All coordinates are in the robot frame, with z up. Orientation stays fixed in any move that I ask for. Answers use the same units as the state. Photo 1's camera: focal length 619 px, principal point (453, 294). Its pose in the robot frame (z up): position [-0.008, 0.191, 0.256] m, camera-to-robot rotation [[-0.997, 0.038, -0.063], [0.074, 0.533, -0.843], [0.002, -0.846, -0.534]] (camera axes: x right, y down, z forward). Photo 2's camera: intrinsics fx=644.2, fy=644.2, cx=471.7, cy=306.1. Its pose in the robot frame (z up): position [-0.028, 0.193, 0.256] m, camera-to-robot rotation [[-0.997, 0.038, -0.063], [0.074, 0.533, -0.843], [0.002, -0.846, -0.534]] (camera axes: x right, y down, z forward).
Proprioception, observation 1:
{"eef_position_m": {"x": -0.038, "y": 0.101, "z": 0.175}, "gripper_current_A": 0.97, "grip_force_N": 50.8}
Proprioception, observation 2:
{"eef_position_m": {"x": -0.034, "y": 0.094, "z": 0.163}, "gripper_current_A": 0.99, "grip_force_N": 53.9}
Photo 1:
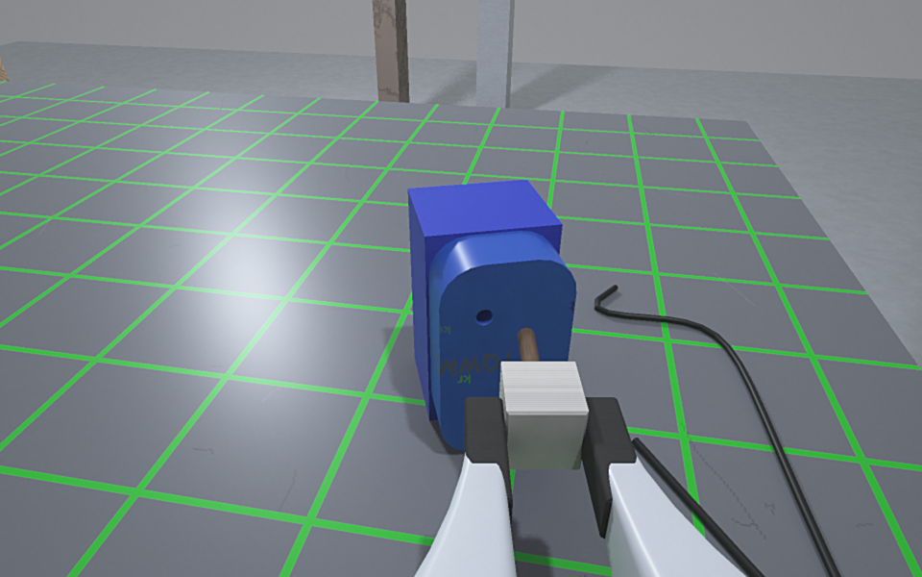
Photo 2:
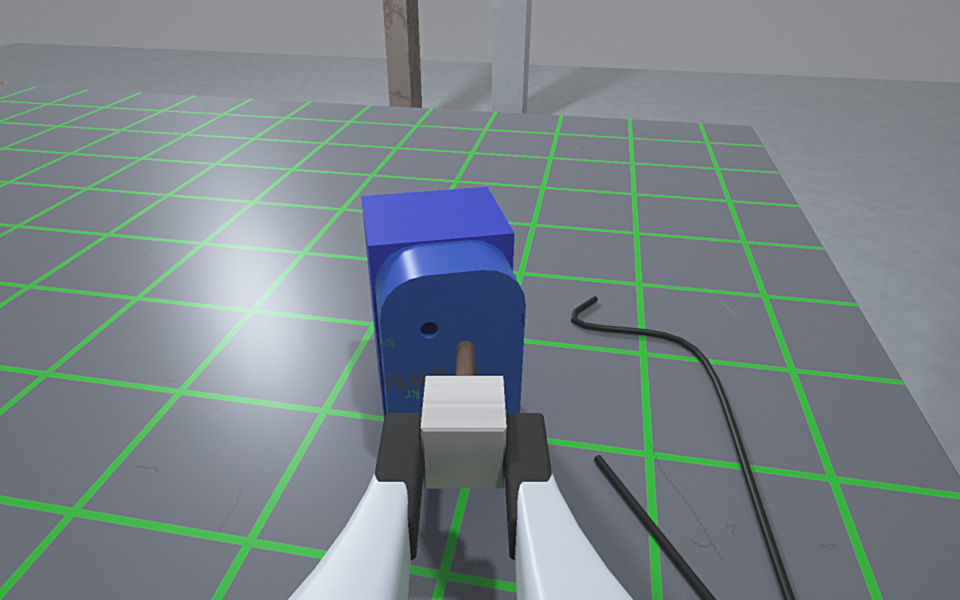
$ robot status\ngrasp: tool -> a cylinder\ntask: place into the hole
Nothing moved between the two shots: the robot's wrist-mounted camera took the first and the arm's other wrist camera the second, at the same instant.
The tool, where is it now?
{"x": -0.034, "y": 0.094, "z": 0.163}
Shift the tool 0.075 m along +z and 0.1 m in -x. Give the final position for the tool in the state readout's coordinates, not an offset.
{"x": -0.134, "y": 0.094, "z": 0.238}
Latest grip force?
53.9 N
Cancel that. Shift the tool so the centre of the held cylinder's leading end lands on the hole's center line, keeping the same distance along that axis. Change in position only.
{"x": 0.007, "y": 0.001, "z": -0.004}
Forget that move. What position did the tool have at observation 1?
{"x": -0.038, "y": 0.101, "z": 0.175}
